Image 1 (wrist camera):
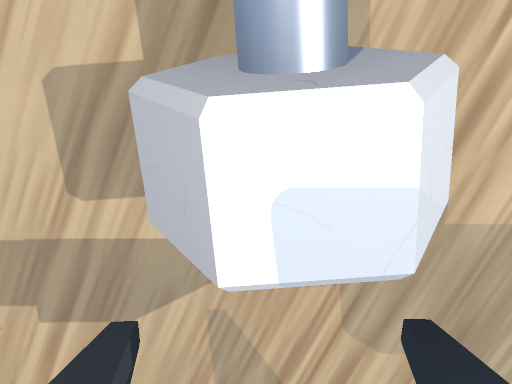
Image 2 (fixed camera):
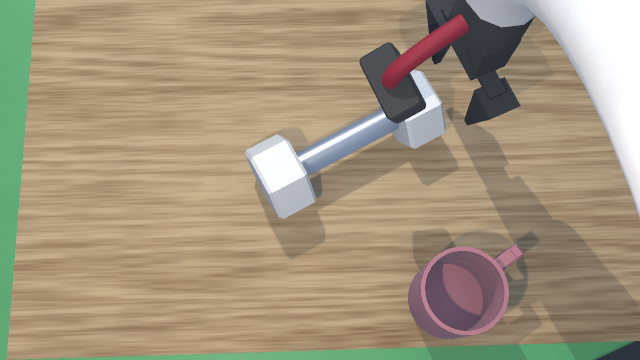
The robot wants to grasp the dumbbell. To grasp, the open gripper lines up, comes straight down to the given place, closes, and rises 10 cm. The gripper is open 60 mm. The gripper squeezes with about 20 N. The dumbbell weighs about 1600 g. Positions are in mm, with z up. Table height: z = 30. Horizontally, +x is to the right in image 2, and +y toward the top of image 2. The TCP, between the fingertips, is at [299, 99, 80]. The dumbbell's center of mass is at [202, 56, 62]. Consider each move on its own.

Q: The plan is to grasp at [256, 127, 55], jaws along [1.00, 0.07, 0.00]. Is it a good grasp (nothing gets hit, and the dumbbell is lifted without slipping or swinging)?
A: No.

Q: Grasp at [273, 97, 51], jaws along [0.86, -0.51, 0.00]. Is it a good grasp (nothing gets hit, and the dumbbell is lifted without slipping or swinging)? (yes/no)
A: no

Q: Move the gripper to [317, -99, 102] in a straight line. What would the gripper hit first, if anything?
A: The dumbbell

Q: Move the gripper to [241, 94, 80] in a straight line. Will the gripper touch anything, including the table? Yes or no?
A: Yes

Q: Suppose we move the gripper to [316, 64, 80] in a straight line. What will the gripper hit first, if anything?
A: Nothing
